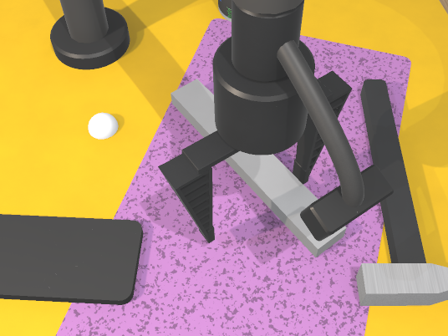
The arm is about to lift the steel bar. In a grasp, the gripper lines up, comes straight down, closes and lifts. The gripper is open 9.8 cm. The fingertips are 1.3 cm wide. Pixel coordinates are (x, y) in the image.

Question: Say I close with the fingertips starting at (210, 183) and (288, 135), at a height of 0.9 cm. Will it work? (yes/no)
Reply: yes
